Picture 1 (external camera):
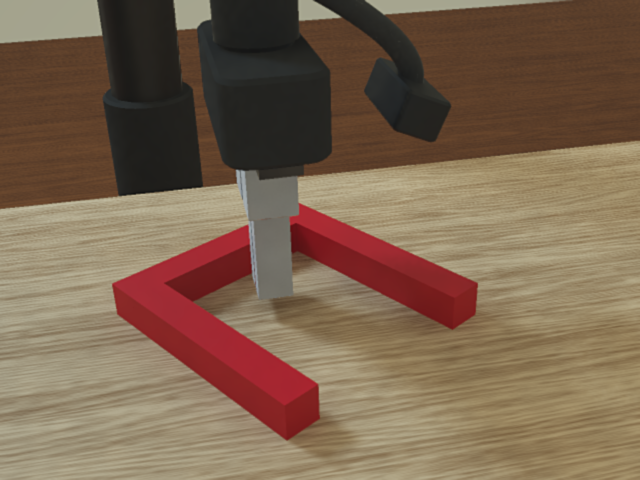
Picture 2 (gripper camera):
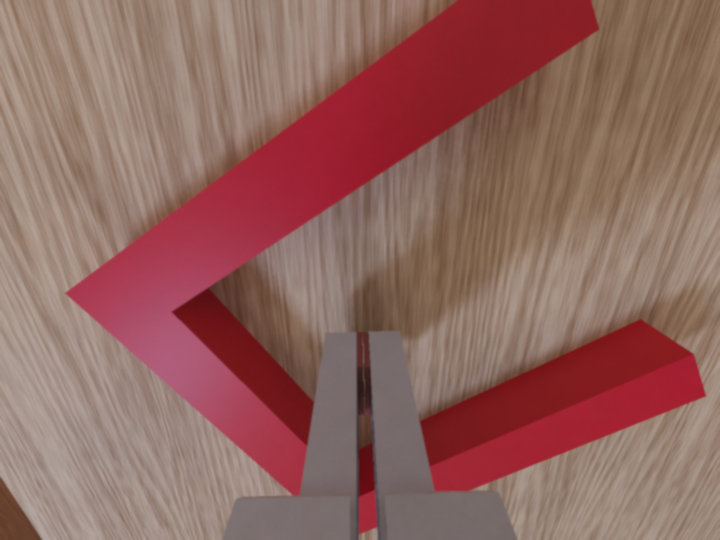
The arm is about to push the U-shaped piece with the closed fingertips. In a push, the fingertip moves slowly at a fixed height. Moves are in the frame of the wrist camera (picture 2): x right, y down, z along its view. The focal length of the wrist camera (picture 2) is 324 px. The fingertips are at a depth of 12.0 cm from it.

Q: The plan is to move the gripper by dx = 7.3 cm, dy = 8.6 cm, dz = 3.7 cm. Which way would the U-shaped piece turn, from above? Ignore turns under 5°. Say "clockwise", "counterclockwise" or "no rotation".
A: no rotation

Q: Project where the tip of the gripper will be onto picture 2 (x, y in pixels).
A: (512, 511)

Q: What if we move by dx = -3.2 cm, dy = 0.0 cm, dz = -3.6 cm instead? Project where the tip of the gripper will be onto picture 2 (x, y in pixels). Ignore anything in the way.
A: (240, 392)

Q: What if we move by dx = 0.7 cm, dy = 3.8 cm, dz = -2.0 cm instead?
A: (385, 496)

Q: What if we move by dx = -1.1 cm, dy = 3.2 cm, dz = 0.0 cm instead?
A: (333, 442)

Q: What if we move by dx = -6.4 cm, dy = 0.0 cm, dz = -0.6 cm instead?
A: (182, 359)
